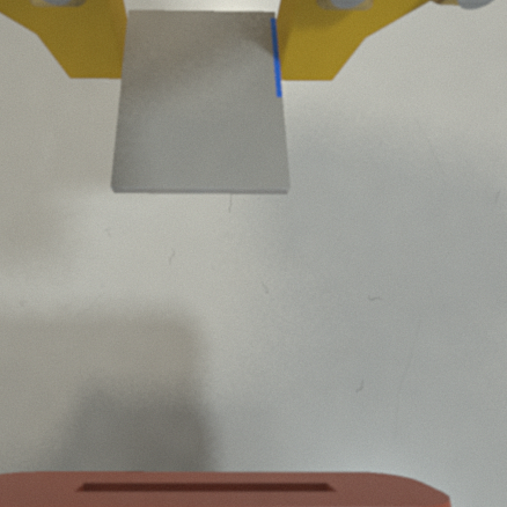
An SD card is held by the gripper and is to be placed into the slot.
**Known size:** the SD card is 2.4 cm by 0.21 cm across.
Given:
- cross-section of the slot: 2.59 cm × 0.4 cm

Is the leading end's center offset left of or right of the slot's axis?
Left
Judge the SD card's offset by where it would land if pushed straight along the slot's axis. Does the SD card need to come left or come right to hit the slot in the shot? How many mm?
Right, 1 mm
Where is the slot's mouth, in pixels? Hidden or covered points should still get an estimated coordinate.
(206, 487)
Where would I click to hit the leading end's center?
(200, 191)
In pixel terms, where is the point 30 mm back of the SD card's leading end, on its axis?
(201, 23)
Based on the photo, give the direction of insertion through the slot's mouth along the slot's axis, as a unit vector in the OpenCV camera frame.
[0.00, 0.91, -0.41]
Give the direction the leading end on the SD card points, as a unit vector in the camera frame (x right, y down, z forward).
[0.00, 0.91, -0.41]
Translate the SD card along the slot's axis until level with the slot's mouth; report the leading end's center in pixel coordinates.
(198, 486)
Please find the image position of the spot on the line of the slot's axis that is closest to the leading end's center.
(206, 190)
